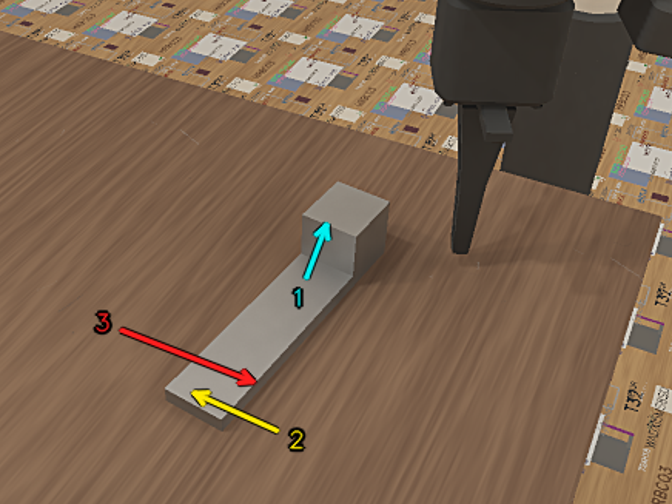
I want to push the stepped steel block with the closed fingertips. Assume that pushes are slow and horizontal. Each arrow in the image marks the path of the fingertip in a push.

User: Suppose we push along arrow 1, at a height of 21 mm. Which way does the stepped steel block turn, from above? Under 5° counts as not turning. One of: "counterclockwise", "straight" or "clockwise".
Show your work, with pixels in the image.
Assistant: The push goes from (306, 277) to (326, 225).
In the image, it goes mostly up.
The center of mass is at (311, 275). Projected to the push's height, it's at (311, 265).
The push's line passes through the center of mass.
Pushing up, through the center of mass, slides it with almost no turn.
Answer: straight
